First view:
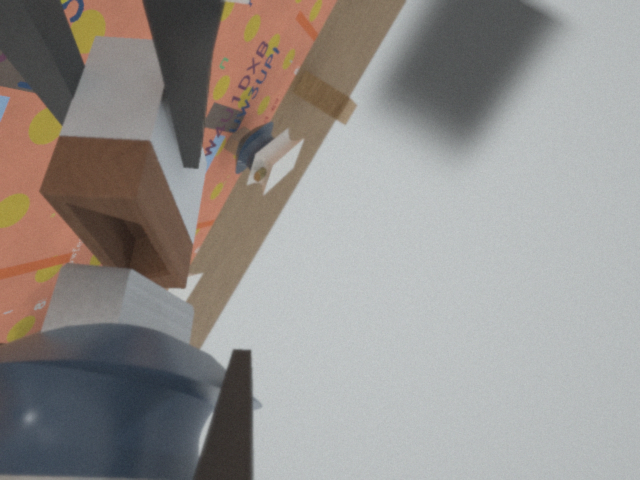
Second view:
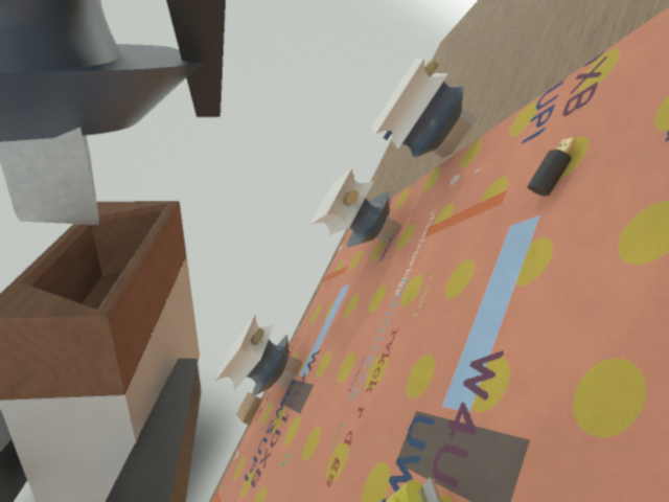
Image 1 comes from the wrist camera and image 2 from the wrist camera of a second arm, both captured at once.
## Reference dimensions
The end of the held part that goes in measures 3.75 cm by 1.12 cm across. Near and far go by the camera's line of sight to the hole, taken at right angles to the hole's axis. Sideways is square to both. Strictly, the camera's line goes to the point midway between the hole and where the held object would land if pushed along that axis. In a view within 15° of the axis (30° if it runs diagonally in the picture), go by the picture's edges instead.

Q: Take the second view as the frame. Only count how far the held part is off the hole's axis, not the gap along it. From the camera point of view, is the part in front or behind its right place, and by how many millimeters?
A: Behind, 4 mm
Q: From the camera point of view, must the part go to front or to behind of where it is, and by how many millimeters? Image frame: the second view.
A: To front, 4 mm
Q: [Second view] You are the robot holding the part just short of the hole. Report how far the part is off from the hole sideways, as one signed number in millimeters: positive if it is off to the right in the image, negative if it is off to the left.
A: -4 mm
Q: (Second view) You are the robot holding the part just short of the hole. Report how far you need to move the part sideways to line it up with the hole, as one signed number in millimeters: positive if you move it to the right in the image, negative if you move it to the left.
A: +4 mm
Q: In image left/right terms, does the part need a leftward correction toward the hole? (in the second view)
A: No
